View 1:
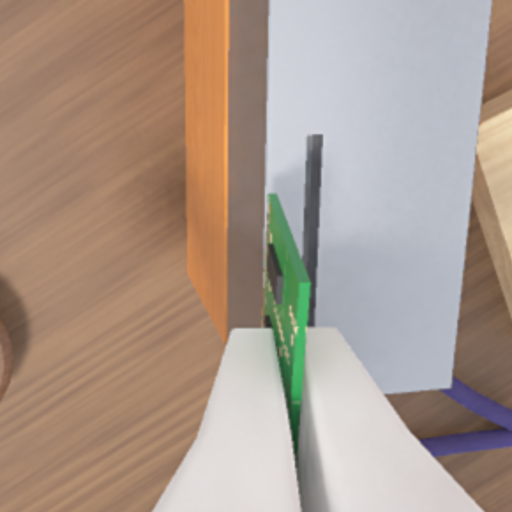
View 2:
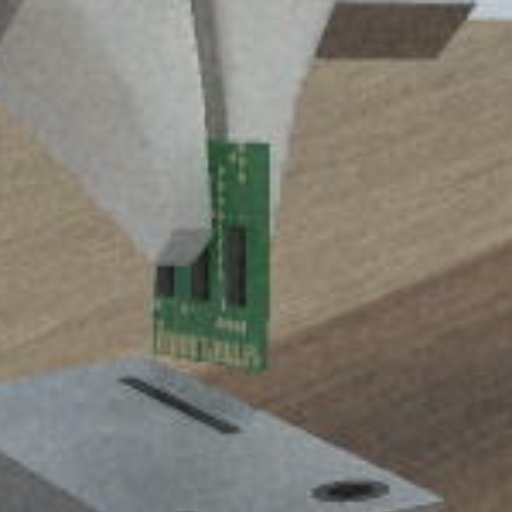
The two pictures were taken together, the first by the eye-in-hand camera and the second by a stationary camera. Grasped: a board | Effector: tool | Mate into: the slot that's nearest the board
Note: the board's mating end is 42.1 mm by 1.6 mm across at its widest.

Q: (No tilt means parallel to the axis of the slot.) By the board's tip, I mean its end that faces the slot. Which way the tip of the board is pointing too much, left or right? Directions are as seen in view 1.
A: It points too much to the right.
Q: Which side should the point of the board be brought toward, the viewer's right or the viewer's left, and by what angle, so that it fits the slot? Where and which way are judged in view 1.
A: The viewer's left, 8.1°
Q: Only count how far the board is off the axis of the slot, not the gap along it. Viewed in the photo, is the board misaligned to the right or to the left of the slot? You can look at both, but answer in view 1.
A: Left
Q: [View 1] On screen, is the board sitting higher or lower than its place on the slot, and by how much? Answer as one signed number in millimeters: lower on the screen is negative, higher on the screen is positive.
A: -8.3 mm
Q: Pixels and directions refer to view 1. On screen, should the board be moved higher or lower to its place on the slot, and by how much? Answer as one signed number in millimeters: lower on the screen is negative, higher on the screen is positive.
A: +8.3 mm
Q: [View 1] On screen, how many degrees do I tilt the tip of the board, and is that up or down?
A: 6.9°, down
